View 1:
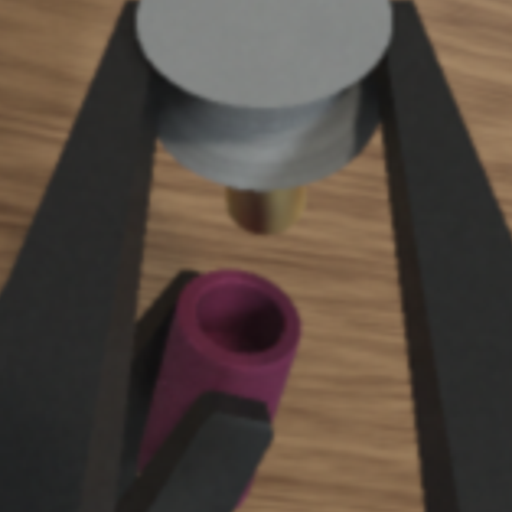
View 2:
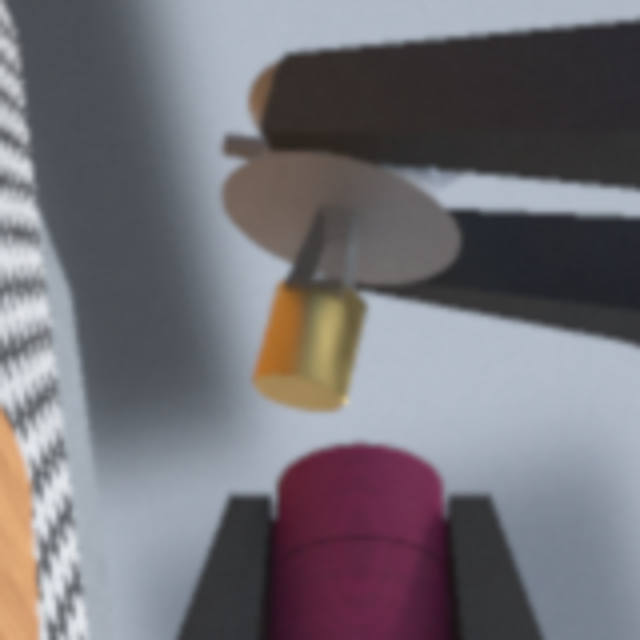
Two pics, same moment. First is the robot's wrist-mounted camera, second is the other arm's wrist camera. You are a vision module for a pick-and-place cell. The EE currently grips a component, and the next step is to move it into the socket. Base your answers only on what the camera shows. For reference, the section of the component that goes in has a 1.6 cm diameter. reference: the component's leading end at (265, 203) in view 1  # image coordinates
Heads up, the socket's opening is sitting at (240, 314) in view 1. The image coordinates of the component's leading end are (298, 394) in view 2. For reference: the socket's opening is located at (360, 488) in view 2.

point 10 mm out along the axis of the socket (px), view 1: (251, 277)
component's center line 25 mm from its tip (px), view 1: (265, 120)
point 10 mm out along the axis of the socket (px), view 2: (360, 434)
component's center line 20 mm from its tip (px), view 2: (324, 286)
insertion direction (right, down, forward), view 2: [0.00, 0.82, -0.57]
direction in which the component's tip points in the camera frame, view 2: [-0.20, 0.93, -0.31]
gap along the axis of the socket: 19.9 mm
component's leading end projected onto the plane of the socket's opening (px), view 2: (294, 497)
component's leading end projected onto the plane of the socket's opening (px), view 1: (244, 277)

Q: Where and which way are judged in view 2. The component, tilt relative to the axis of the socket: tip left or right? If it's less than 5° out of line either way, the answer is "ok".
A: left

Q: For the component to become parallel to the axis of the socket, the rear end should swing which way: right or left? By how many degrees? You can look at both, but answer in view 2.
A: 11° left

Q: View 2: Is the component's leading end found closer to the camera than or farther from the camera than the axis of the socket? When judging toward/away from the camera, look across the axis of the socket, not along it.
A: farther

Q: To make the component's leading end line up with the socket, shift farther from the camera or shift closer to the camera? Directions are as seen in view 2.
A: closer

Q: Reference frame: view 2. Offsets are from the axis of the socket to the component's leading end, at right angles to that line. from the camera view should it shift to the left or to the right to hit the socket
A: to the right

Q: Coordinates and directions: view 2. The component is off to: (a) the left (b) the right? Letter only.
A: a

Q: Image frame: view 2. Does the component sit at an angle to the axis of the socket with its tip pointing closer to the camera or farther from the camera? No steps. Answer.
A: farther

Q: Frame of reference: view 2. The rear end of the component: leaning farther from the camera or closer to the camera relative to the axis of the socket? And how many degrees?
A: 16° closer
